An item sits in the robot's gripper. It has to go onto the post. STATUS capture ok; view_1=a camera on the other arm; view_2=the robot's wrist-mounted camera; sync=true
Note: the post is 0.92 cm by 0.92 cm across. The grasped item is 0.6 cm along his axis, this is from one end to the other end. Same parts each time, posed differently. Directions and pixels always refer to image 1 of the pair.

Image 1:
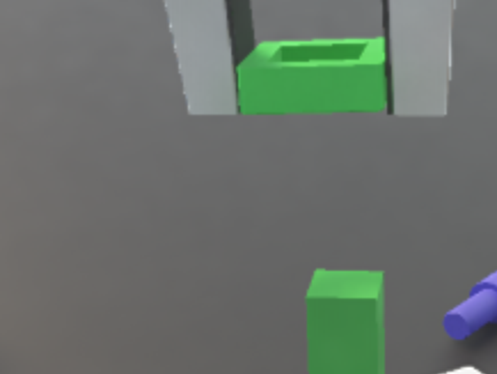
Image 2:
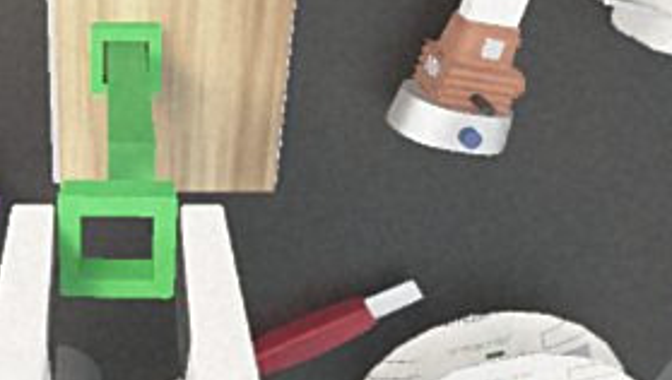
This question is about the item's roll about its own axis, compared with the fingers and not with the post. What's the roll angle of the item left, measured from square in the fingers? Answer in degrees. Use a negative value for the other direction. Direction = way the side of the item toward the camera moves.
0.0

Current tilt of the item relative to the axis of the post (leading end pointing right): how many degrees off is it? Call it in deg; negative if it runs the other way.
+1.3

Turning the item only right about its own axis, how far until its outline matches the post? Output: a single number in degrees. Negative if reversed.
0.0

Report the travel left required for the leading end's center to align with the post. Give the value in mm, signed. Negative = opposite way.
-3

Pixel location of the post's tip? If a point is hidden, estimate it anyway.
(345, 284)

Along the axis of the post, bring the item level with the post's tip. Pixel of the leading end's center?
(325, 278)

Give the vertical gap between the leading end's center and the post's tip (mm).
25 mm

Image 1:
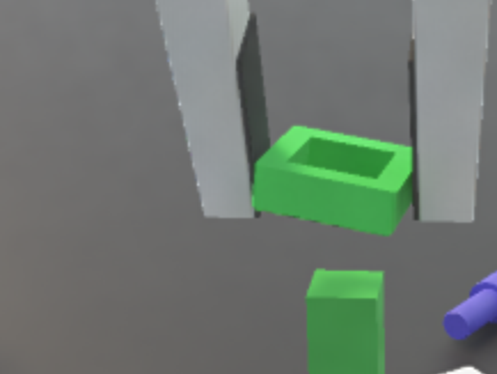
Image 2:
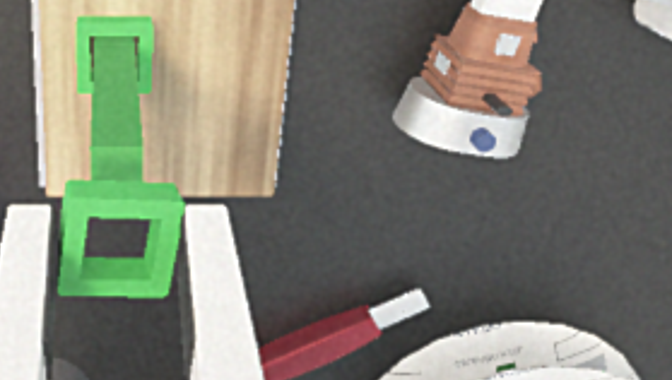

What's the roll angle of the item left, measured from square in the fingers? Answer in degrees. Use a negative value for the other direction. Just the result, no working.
+7.3

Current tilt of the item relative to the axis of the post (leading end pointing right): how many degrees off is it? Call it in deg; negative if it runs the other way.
-8.2

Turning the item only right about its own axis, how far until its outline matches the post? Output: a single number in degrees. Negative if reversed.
+7.3

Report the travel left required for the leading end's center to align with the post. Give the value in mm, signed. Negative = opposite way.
-1

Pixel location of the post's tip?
(345, 284)

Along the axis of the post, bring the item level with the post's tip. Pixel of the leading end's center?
(339, 293)

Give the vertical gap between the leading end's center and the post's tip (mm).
13 mm
